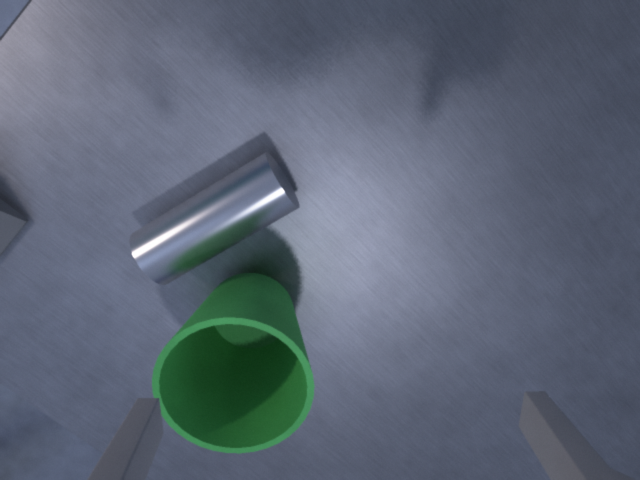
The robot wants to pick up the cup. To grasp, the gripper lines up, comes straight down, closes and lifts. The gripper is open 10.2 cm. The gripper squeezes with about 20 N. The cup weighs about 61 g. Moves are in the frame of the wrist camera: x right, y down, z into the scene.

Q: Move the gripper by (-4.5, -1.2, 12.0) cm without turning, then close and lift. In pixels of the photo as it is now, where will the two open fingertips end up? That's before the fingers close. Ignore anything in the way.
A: (150, 311) and (342, 308)

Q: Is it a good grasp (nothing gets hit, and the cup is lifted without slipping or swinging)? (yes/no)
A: no

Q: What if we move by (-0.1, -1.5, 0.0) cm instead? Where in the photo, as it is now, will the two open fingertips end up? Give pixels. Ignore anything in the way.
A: (156, 363) and (516, 357)

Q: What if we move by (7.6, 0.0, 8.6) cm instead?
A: (388, 347) and (606, 344)
